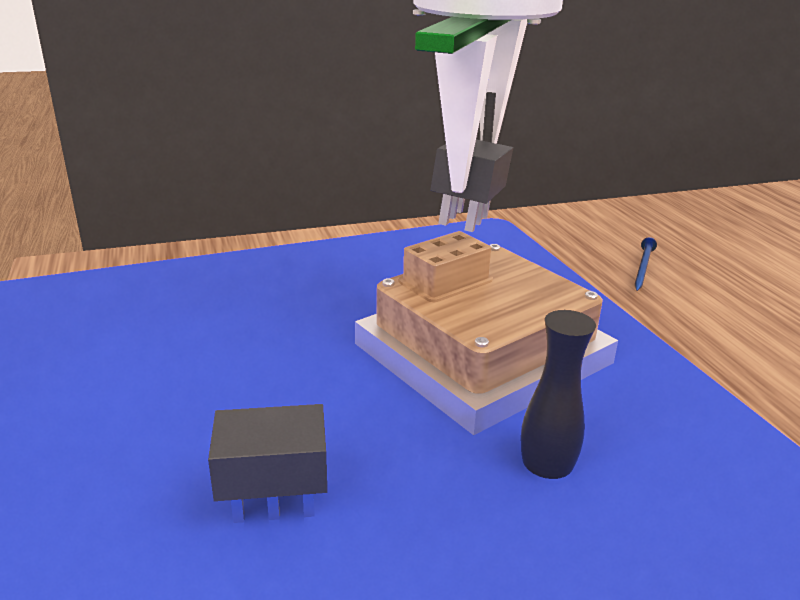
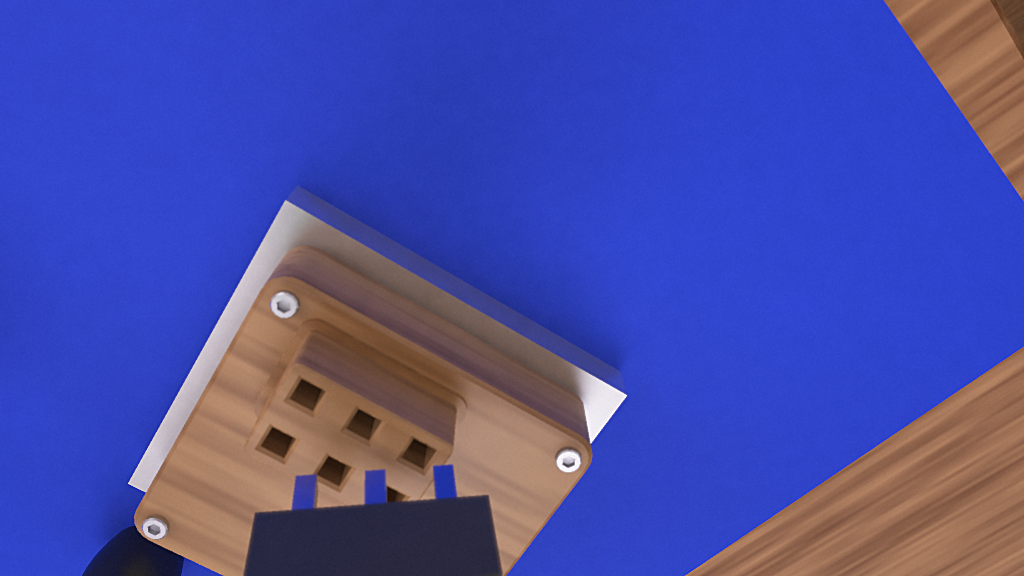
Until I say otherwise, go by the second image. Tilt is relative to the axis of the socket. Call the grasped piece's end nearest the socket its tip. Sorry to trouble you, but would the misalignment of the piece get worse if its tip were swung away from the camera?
No
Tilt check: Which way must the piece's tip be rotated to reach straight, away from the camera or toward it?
The tip must be rotated 2° away from the camera.
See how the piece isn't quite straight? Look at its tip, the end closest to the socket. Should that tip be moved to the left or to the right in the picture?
Right
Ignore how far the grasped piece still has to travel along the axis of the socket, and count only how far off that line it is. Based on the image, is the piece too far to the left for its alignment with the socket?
No
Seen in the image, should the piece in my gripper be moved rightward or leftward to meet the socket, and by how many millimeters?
Leftward, 8 mm
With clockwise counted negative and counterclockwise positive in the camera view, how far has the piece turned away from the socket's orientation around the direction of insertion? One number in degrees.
+32°
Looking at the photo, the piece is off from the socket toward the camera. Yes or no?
No
